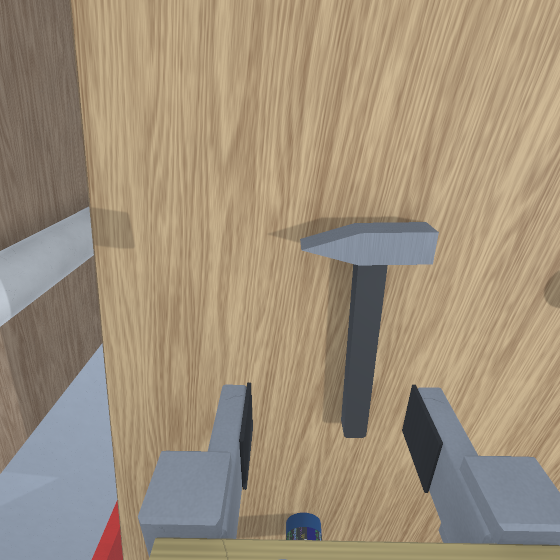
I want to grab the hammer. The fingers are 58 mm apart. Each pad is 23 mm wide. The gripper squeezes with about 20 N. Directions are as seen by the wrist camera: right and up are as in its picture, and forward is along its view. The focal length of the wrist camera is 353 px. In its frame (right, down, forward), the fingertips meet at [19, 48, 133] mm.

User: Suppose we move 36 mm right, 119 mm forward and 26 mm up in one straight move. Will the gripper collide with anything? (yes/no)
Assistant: no
